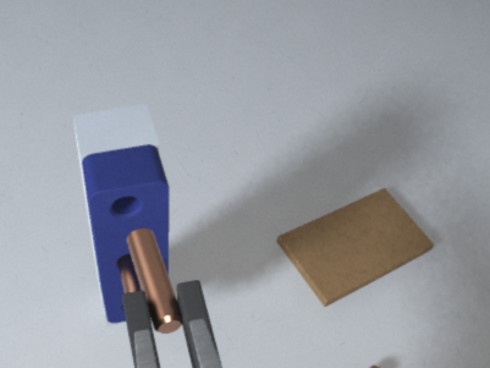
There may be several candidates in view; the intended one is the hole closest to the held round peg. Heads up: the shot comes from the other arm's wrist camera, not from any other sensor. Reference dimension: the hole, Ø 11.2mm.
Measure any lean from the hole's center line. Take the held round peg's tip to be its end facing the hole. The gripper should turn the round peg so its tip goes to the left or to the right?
So the tip goes to the right.
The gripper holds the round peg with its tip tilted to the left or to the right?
The tip is tilted to the left.
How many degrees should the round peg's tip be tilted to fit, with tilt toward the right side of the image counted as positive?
3°
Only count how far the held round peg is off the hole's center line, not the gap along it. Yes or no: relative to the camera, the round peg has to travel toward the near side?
Yes
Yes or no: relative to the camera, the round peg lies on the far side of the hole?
Yes
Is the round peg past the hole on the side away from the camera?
Yes
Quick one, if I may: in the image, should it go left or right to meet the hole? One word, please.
left
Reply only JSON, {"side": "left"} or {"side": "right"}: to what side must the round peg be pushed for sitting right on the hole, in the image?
{"side": "left"}
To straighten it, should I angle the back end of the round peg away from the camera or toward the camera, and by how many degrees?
Away from the camera, 2 degrees
